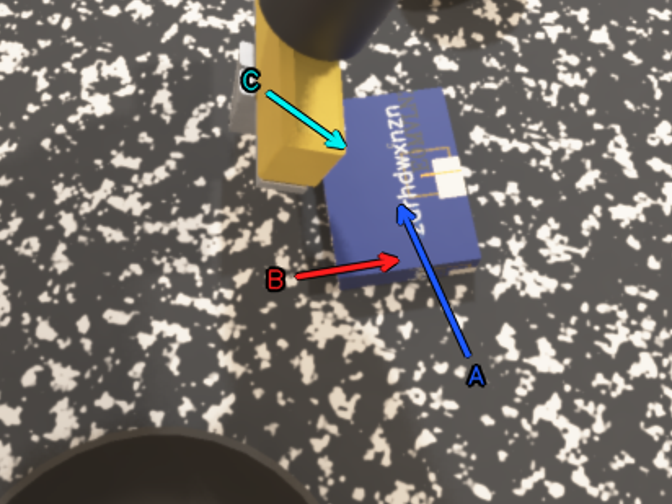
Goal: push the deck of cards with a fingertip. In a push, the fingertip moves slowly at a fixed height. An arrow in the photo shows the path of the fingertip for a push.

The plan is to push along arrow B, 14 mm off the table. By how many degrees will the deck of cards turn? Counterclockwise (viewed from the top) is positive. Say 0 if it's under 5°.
31
